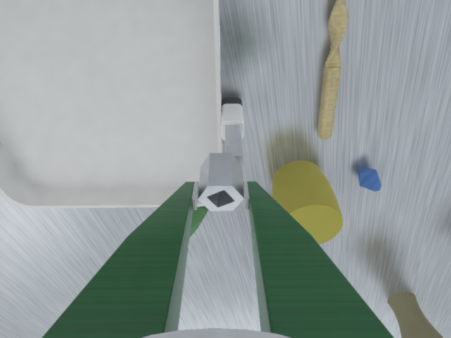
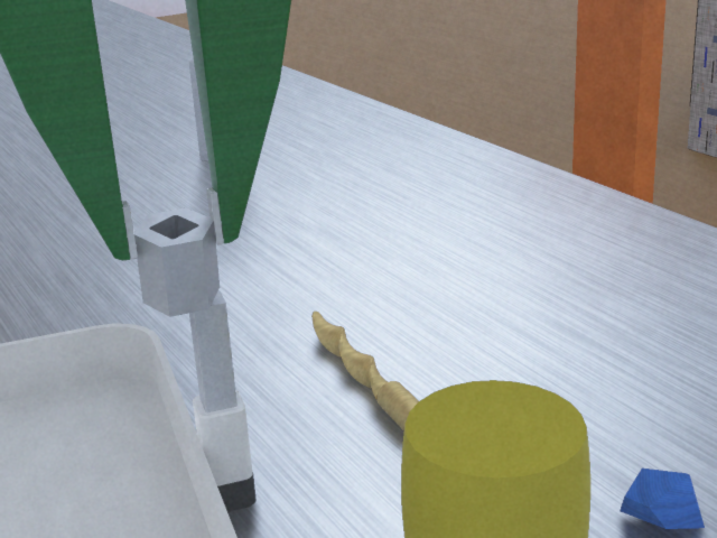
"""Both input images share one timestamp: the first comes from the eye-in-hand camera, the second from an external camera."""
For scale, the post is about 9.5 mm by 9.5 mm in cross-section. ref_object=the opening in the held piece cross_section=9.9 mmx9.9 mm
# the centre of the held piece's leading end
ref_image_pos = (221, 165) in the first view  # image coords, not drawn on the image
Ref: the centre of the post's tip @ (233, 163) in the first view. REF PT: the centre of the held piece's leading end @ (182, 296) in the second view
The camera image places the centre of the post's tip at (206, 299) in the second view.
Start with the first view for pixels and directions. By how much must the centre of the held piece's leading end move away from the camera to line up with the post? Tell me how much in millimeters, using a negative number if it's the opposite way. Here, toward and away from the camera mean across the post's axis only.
0.3

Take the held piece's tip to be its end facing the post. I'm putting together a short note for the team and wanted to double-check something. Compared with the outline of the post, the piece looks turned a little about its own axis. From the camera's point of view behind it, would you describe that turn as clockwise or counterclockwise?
Counterclockwise

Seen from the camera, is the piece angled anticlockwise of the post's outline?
Yes

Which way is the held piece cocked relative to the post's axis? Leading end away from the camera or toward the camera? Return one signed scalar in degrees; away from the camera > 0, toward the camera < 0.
-8

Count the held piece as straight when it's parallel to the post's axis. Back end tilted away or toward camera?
away

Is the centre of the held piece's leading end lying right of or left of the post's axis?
left

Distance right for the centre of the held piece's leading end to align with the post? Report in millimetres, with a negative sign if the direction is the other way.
6.5
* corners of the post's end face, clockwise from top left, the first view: (224, 156), (243, 155), (242, 170), (224, 170)
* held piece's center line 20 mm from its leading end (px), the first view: (220, 195)
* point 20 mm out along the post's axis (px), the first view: (234, 188)
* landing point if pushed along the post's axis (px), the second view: (182, 303)
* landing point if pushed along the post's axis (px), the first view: (221, 163)

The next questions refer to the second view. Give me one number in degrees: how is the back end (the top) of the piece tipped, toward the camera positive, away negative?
+8°

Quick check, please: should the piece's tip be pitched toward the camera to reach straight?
Yes
